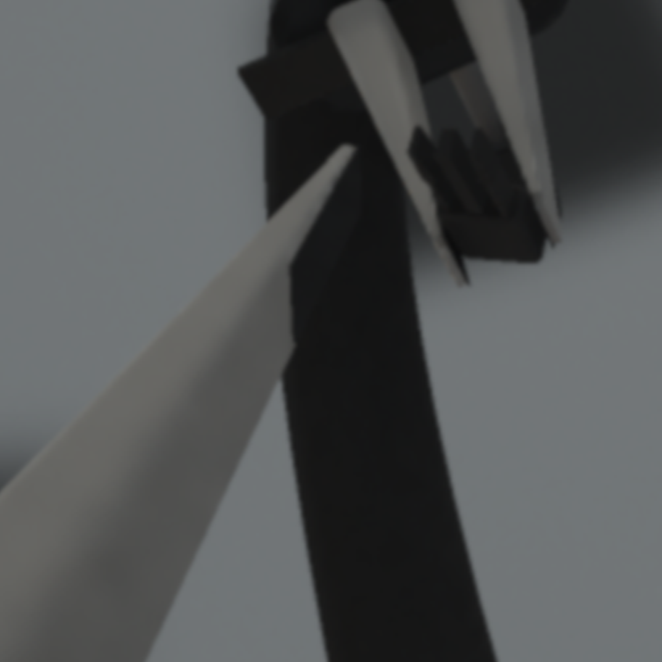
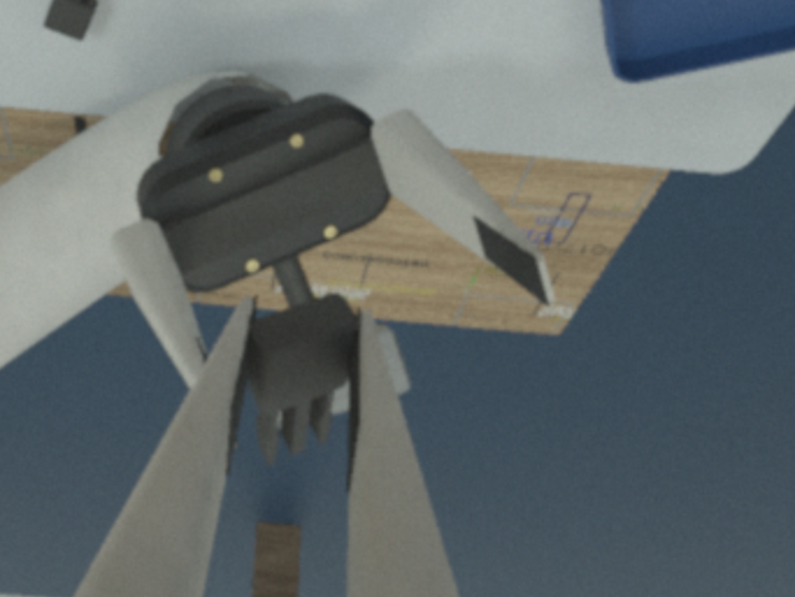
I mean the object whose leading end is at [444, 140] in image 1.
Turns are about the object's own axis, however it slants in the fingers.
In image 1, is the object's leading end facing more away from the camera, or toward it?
toward

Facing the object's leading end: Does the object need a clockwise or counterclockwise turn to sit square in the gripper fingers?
counterclockwise

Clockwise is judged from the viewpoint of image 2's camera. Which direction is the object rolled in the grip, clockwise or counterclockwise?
counterclockwise

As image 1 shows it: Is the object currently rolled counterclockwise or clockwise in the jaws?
clockwise
